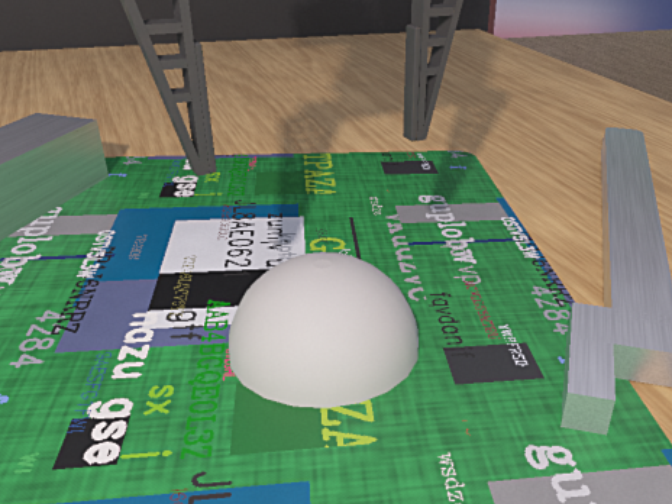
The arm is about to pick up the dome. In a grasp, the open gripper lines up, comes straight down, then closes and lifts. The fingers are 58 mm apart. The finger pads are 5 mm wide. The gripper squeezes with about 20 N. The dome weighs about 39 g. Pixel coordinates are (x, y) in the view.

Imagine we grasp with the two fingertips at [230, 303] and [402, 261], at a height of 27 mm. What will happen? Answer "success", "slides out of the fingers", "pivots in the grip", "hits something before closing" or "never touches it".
slides out of the fingers
